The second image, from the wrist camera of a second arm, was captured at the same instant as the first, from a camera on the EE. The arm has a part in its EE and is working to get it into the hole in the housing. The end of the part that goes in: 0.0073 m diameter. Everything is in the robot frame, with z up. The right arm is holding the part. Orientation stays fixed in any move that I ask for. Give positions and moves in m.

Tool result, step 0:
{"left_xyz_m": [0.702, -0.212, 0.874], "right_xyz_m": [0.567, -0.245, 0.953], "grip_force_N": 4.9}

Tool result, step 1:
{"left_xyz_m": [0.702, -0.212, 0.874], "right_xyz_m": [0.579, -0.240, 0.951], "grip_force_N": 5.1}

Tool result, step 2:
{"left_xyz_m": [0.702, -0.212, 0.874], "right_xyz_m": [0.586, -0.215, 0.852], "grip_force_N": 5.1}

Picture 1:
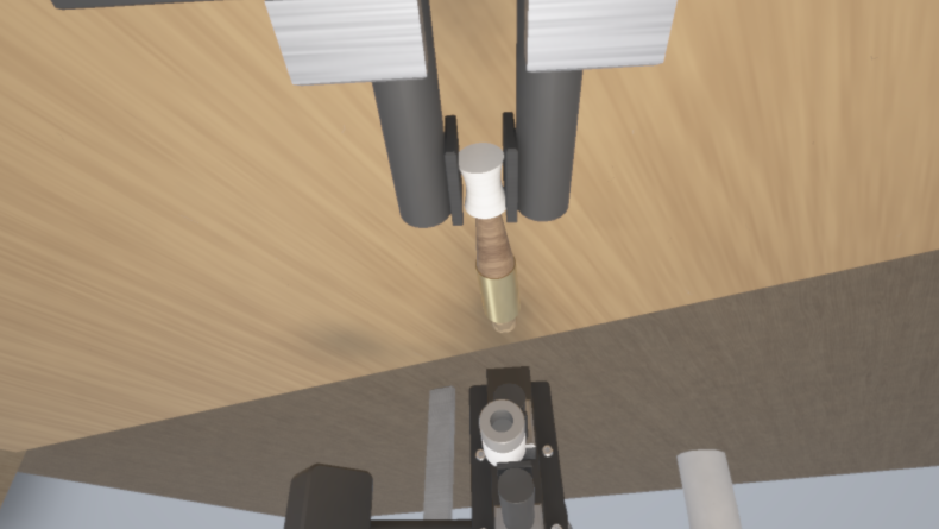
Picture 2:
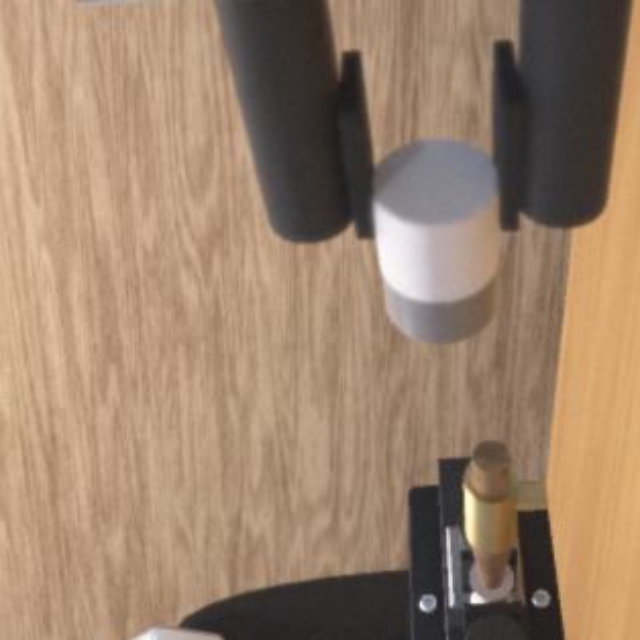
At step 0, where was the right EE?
[0.567, -0.245, 0.953]
